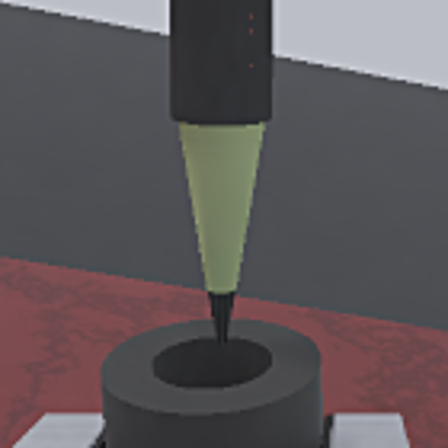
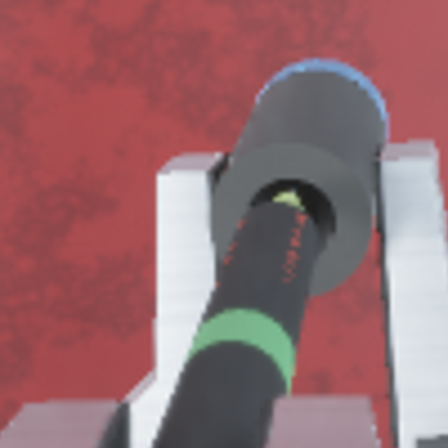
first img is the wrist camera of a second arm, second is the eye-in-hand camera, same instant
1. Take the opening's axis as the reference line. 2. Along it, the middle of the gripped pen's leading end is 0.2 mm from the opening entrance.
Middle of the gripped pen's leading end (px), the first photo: (221, 342)
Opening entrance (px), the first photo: (212, 361)
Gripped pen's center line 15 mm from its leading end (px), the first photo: (221, 163)
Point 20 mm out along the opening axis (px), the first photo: (201, 115)
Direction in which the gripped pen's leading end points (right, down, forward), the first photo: [-0.03, 0.98, 0.22]
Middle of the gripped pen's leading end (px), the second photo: (291, 192)
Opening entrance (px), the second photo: (290, 221)
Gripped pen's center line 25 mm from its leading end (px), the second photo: (270, 261)
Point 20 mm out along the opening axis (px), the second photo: (269, 290)
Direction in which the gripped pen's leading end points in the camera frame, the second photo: [-0.02, -0.16, 0.99]
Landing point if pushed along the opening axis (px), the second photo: (291, 191)
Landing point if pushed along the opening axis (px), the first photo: (221, 344)

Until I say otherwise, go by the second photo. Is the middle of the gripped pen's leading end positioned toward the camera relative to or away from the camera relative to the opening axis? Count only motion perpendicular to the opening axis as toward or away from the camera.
Toward

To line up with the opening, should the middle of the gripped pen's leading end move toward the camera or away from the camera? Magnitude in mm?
3.2 mm away

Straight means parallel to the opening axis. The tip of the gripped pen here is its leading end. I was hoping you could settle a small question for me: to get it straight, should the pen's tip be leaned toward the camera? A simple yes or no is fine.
Yes

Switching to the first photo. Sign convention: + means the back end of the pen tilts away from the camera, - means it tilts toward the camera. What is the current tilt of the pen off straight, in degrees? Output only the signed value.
+3

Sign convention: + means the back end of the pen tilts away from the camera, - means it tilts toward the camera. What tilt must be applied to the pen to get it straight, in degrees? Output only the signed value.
-3
